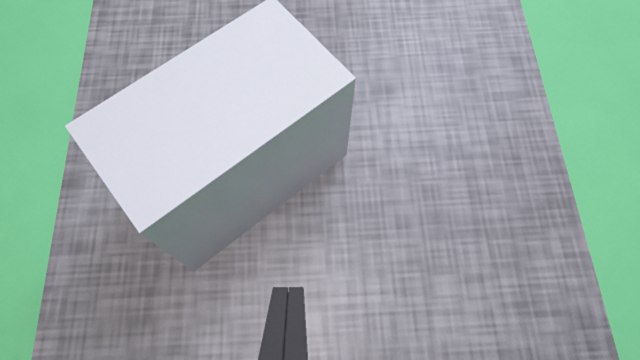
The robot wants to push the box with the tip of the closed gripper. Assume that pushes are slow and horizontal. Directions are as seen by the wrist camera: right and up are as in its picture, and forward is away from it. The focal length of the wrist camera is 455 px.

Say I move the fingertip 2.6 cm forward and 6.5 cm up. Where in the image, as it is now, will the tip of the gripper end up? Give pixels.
(294, 103)

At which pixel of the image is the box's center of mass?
(230, 143)

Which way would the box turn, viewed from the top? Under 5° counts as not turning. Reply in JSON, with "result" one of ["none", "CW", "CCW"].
{"result": "CCW"}

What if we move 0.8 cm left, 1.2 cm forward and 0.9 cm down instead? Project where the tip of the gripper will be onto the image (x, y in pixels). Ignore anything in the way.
(267, 316)

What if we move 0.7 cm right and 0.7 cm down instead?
(311, 321)

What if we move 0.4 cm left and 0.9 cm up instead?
(276, 269)
